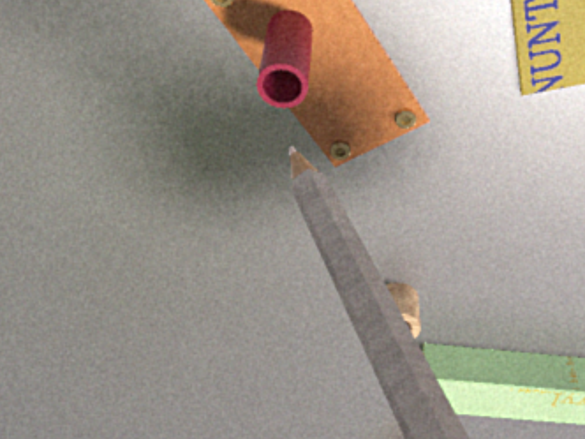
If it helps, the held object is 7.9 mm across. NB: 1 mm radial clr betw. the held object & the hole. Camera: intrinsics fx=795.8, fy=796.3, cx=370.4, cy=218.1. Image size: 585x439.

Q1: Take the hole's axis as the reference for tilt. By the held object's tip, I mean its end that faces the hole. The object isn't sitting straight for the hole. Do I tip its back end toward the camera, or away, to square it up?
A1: Away
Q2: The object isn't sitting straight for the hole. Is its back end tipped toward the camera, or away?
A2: Toward
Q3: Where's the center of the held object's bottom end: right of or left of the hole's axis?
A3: Right
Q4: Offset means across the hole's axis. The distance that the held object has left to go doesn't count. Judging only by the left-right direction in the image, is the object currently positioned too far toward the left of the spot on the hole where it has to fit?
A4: No
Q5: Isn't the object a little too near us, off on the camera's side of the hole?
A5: Yes
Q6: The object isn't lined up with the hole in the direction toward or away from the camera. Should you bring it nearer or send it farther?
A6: Farther
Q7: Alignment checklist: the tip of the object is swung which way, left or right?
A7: left
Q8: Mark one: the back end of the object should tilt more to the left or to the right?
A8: left
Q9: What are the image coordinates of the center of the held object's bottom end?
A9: (290, 147)
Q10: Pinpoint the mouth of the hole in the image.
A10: (282, 86)
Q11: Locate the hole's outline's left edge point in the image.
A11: (262, 83)
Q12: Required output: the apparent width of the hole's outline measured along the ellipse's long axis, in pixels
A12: 40
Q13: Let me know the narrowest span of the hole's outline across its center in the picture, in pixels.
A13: 34
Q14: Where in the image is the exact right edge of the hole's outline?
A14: (302, 89)
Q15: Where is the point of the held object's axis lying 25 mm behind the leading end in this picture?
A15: (319, 204)
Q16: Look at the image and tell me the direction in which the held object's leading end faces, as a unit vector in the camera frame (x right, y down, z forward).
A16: [-0.30, -0.52, 0.80]
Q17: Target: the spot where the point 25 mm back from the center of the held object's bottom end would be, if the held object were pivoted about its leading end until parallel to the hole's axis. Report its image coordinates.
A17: (282, 222)
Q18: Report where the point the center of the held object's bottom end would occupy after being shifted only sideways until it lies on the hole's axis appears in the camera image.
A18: (272, 157)
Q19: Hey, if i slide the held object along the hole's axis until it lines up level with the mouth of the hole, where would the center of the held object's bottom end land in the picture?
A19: (298, 76)
